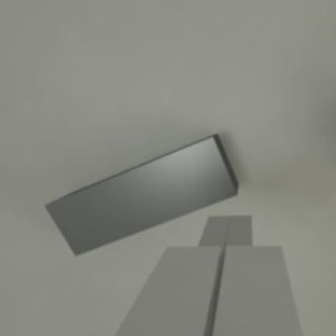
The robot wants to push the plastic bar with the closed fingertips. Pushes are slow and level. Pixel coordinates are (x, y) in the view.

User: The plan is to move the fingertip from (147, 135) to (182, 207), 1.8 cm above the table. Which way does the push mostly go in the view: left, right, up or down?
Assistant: down

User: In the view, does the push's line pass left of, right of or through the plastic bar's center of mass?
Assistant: Right of it

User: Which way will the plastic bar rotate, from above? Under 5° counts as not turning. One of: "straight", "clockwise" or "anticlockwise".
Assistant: clockwise
